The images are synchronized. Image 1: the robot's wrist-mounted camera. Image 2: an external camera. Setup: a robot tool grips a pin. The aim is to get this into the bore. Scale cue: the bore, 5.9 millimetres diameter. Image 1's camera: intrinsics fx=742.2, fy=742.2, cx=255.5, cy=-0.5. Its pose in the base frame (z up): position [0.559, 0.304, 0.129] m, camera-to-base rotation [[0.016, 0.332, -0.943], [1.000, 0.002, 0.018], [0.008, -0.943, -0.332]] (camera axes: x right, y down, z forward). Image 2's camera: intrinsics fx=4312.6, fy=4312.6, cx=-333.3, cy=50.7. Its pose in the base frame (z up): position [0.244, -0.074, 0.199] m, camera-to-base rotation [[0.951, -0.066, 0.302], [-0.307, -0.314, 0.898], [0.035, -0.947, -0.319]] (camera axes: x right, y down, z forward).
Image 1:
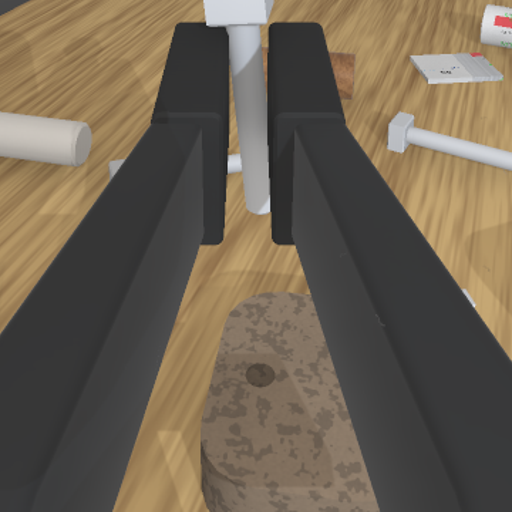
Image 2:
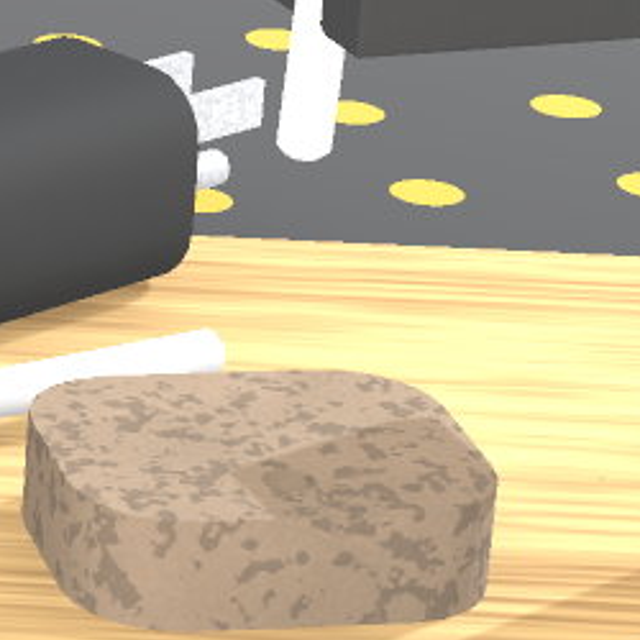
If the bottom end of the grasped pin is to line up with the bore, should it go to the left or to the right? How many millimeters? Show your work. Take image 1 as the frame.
Bottom at (261, 208), bore at (260, 375)
Gap along the axis ≈ 37.7 mm
Pushed straight in, it lands at (259, 367)
Its miss has a component of 0.5 px to the left
Scale that way ≈ 5.0 px/mm
Offset = 0.5 / 5.0 = 0.1 mm
Final answer: right, 0.1 mm
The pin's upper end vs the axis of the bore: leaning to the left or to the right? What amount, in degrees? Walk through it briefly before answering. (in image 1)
Bottom at (261, 208)
30 mm back along its center line: (246, 59)
If it were straight, that would be at (263, 59)
The difference has a component of 17.6 px to the left
At about 5.85 px/mm, that's 17.6 / 5.85 = 3.0 mm
Its upper end leans asin(3.0 / 30) = 6° that way, so its bottom points to the right
Final answer: left, 6°
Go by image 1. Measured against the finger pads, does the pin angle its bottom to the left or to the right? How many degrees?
right, 6°
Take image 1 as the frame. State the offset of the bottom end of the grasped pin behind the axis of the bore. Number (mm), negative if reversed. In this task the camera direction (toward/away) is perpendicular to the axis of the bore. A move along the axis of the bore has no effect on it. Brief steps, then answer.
Image 1: bottom at (261, 208), bore at (260, 375)
Image 2: bottom at (303, 152), bore at (289, 480)
Let g be the gap along the axis, d the offset away from image 1's camera, and s the offset to the right in image 1
s ≈ -0.1 mm
In image 1 it looks 27.4 mm out along the axis: 0.69 g + 0.72 d = 27.4
In image 2 it looks 34.2 mm out along the axis: 0.92 g - 0.18 d + 0.36 s = 34.2
Solving: g = 37.6 mm, d = 2.0 mm
Final answer: +2.0
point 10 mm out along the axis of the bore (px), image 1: (260, 335)
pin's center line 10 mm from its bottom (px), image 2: (314, 66)
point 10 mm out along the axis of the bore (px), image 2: (297, 394)
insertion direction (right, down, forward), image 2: [-0.03, 0.95, 0.32]
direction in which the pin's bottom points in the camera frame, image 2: [-0.06, 0.91, 0.41]
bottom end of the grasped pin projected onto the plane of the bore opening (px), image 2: (274, 482)
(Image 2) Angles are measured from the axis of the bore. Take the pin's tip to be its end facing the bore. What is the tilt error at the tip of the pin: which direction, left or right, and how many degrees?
Left, 3°
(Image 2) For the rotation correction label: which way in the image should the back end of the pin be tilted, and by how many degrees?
Left, 3°
